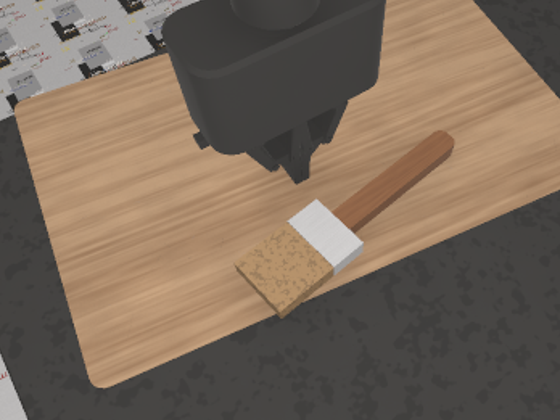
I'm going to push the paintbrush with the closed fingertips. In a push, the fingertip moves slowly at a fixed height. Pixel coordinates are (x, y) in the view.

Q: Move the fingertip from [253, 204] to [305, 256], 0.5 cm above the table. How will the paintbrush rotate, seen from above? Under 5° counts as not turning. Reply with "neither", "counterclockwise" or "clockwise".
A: counterclockwise
